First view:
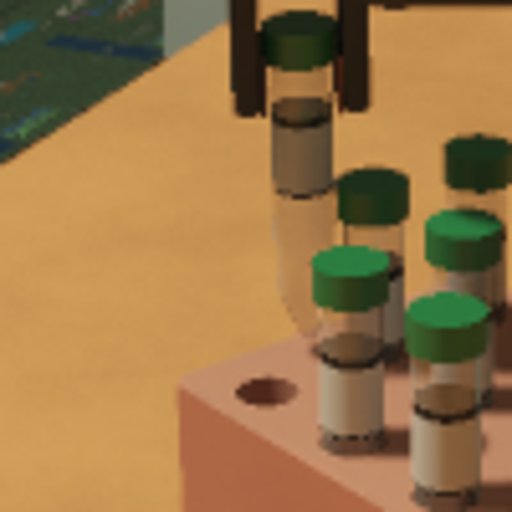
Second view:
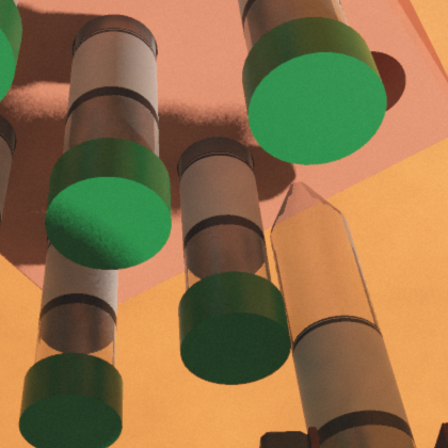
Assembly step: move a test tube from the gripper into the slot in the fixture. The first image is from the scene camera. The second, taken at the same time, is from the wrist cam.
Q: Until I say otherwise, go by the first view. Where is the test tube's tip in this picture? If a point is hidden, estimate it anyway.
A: (308, 336)
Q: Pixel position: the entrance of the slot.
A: (267, 391)
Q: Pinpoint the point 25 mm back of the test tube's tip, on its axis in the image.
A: (305, 247)
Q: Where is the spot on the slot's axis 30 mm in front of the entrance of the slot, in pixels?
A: (263, 280)
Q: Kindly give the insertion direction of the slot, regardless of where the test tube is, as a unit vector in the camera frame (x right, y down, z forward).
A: [0.02, 0.91, 0.41]
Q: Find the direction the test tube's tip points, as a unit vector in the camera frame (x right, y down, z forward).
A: [0.03, 0.90, 0.43]
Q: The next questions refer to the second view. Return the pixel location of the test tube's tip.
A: (298, 188)
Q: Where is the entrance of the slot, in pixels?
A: (364, 86)
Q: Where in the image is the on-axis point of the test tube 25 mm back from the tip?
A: (319, 276)
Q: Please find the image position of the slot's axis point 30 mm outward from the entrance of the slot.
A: (401, 188)
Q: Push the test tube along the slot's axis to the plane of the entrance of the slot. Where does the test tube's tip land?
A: (295, 176)
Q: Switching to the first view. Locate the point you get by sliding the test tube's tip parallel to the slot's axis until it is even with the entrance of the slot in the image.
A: (309, 350)
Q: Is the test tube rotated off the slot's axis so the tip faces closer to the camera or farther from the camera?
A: Farther
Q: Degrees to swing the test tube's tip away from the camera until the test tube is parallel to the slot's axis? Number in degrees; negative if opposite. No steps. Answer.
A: -2
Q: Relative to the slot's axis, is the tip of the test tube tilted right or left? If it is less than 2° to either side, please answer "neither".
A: neither
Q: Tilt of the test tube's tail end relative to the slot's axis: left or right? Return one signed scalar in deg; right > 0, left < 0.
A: -1
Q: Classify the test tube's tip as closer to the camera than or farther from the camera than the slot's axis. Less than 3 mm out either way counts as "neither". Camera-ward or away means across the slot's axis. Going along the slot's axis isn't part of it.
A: Farther
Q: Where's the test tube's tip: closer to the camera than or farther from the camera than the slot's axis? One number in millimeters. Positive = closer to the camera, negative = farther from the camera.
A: -22.5
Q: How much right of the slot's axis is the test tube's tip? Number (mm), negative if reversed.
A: 10.7
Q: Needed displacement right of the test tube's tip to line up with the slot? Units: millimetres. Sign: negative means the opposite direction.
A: -10.7
